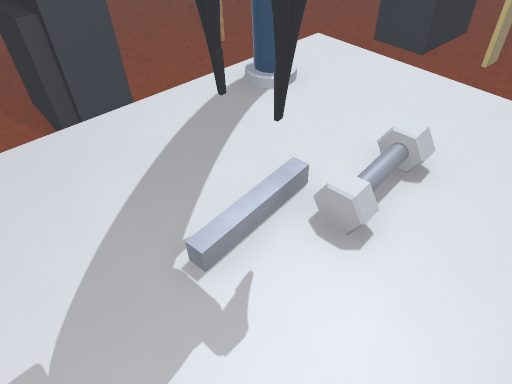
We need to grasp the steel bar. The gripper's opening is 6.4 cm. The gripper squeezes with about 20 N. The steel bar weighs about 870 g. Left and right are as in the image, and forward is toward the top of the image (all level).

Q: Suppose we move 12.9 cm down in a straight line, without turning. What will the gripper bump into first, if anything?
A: Nothing
